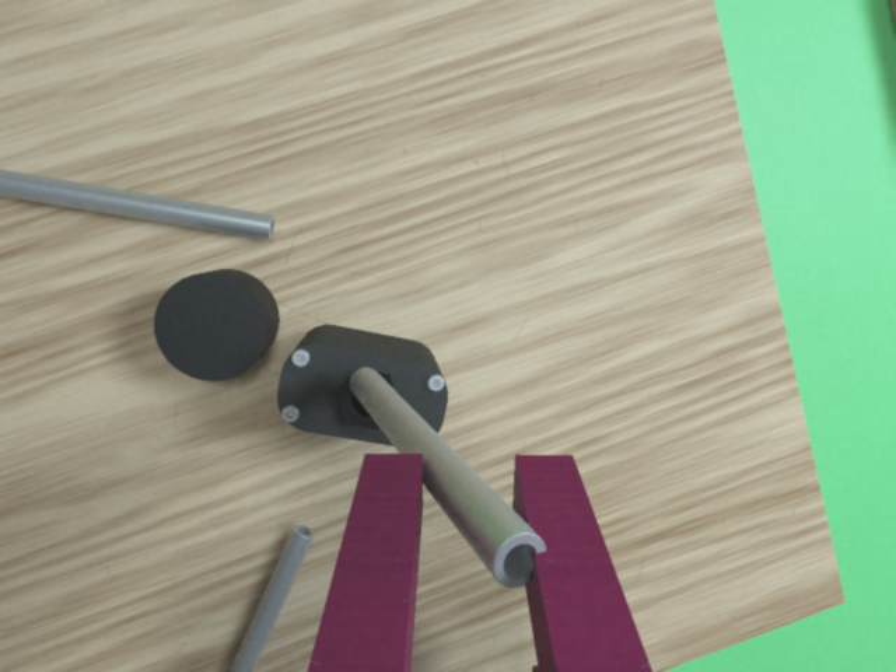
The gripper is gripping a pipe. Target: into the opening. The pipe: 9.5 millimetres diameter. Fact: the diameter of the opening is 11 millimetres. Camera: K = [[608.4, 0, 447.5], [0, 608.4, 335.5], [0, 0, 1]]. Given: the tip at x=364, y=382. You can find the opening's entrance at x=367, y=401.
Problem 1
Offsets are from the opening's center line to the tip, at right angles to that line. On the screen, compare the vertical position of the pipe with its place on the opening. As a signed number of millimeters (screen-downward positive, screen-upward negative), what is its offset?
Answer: -9.0 mm
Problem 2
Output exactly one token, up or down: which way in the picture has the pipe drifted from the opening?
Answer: up
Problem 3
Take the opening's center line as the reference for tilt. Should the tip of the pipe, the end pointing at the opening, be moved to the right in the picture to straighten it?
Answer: Yes
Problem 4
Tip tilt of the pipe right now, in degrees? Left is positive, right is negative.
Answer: +15°
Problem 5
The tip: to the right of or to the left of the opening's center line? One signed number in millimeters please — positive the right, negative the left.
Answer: -0.5
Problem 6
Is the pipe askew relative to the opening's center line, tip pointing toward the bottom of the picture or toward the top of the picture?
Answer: up
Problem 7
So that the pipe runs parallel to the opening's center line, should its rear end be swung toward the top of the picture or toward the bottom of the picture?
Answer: up
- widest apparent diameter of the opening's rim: 34 px
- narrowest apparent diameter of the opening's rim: 32 px
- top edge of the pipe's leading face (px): x=364, y=367
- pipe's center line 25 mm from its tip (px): x=386, y=407
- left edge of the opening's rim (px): x=351, y=401
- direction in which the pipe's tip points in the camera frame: [-0.36, -0.20, 0.91]
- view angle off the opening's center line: 15°
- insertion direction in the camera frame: [-0.11, -0.16, 0.98]
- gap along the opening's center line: 11.0 mm
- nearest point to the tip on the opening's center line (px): x=367, y=410
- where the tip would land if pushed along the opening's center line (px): x=365, y=374
